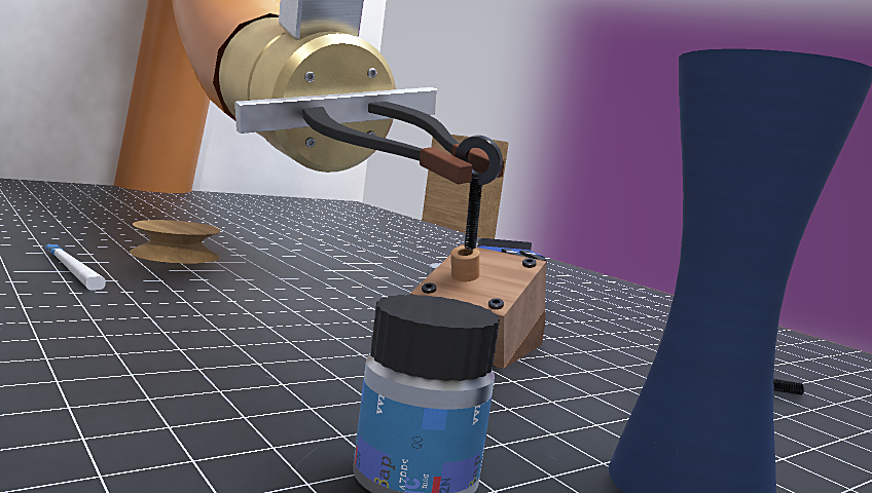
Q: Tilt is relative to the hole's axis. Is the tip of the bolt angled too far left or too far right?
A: Too far left
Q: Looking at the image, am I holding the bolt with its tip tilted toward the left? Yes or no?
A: Yes
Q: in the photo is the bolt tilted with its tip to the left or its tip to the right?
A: left
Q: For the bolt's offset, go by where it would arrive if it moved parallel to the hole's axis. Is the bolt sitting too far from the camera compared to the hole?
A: Yes
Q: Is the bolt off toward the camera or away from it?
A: away
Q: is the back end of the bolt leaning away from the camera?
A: yes
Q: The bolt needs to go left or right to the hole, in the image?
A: Left
